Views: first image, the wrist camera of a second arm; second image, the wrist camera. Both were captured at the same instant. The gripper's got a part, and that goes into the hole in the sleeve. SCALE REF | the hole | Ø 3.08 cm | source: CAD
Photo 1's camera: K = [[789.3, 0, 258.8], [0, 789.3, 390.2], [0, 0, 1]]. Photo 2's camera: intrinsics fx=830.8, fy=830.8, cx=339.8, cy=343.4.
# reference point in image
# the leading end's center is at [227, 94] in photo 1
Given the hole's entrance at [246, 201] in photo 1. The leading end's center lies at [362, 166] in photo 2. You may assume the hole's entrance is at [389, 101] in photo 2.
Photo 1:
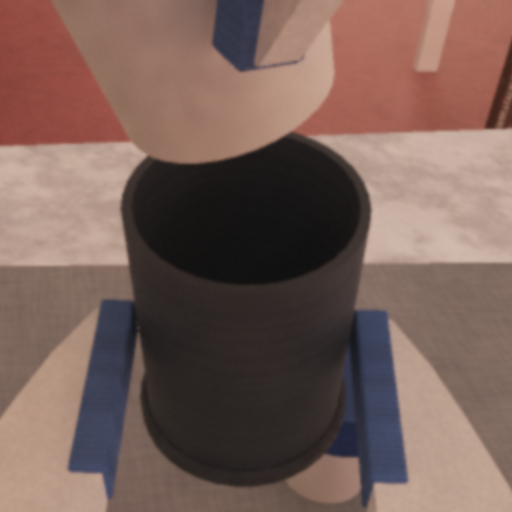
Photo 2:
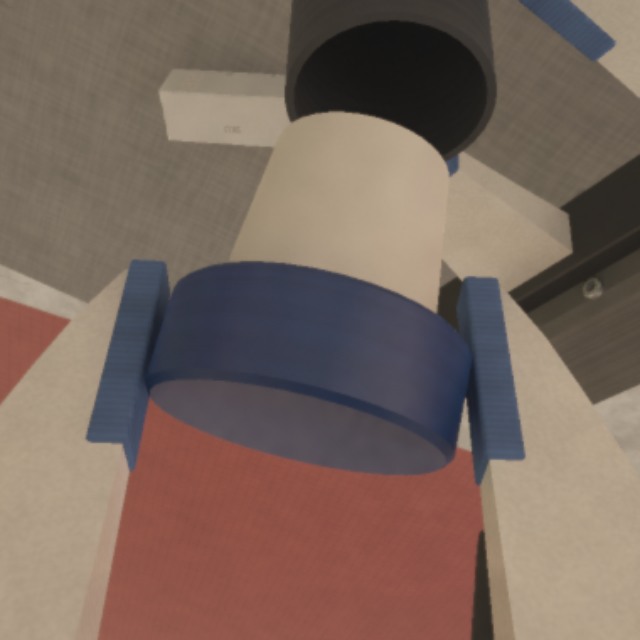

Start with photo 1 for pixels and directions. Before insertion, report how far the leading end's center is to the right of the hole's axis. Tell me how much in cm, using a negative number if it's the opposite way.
-0.25

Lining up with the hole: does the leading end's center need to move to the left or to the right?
right

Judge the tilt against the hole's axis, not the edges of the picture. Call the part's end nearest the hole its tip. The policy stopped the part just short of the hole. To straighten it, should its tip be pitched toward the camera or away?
Its tip should be pitched away from the camera.

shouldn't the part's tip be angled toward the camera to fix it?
no

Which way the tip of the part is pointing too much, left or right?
It points too much to the right.

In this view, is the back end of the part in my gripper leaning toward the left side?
Yes

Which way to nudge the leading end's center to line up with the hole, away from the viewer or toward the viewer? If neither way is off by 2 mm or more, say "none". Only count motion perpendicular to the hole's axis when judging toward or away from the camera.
toward

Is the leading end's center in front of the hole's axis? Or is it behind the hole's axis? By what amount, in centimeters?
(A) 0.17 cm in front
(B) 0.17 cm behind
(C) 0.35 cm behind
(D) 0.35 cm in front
C
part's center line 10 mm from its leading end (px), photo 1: [202, 15]
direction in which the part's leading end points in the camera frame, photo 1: [0.25, 0.60, 0.76]
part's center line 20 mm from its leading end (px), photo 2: [333, 285]
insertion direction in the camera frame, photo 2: [0.02, -0.86, 0.51]
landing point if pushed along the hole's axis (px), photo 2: [362, 101]
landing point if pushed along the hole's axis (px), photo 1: [228, 184]
